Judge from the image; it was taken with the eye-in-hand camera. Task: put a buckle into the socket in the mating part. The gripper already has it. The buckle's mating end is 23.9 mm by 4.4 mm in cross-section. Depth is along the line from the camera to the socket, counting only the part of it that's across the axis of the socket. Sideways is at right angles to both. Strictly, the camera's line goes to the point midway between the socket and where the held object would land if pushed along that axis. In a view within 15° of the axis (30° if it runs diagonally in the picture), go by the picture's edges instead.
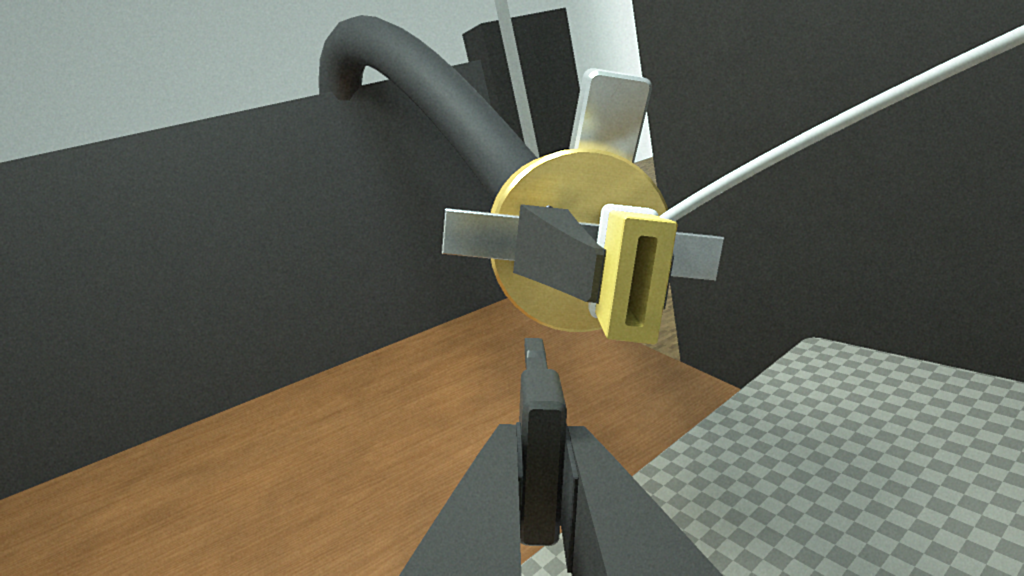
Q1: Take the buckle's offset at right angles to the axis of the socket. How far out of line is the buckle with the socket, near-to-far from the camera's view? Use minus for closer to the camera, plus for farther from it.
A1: +10.3 mm
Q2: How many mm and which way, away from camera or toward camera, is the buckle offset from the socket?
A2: 10.3 mm away from the camera.
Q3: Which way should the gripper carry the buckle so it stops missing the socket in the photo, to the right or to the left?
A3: It should carry it to the right.
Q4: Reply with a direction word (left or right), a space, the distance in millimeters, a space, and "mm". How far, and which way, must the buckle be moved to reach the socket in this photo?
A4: right 34.4 mm
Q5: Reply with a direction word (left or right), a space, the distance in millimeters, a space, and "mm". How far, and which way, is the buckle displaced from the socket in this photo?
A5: left 34.4 mm
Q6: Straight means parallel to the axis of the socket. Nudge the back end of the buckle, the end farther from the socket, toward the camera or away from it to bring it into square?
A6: Toward the camera
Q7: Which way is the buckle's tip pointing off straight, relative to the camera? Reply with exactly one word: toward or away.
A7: toward
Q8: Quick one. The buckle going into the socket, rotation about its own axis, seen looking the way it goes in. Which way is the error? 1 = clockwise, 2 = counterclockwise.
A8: 2
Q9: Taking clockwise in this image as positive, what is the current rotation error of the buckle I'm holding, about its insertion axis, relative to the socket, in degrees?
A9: -4°
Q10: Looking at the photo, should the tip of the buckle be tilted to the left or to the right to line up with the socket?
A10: To the right.
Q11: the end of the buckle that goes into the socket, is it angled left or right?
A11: left
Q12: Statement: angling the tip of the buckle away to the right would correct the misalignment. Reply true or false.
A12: true
